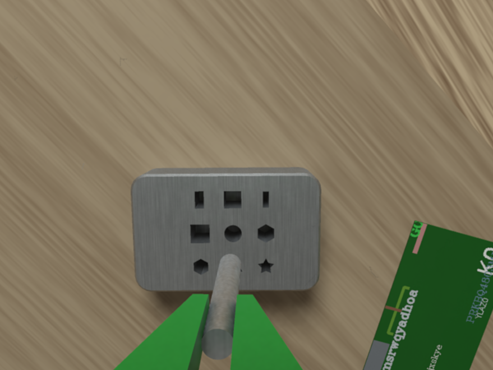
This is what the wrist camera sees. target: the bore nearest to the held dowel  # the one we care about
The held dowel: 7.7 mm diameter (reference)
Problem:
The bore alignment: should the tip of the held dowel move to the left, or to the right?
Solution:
left
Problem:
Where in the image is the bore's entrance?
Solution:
(233, 233)
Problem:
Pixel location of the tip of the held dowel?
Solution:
(230, 264)
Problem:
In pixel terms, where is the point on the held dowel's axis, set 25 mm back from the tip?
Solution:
(225, 291)
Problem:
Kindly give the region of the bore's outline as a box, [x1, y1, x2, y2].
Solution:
[224, 225, 241, 242]
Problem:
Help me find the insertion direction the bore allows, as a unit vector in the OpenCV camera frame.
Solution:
[0.00, -0.16, 0.99]
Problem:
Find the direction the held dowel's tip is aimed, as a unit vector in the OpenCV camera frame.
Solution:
[0.01, -0.15, 0.99]
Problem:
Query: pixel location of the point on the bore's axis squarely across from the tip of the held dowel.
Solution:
(228, 264)
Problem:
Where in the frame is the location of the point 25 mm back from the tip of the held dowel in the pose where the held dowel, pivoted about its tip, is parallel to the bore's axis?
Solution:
(226, 292)
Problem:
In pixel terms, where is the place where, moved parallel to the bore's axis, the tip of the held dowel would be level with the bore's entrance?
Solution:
(234, 233)
